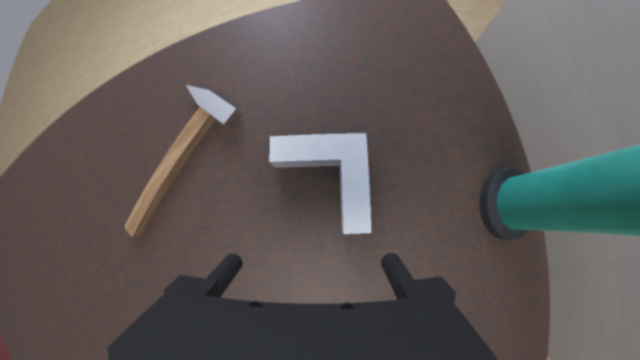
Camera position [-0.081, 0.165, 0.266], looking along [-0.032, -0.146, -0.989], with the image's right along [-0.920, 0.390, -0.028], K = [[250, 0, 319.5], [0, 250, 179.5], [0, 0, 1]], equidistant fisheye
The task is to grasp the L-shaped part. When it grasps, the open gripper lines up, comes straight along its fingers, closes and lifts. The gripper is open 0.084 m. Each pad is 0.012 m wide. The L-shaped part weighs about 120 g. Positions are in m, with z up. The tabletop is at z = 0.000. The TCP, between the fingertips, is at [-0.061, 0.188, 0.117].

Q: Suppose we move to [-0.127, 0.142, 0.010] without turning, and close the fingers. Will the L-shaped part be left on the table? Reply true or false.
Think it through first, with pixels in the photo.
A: Open fingertips: [317, 179] and [397, 177]
Their height above the table: 0.010 m
Way in: clear.
The fingers overlap it by 0.022 m from their tips.
Width at the pads: 0.026 m
Once gripped, the pads press on it head-on.
Weight: about 120 g
Center of mass: [333, 170]
The pads can hold that.
Answer: false
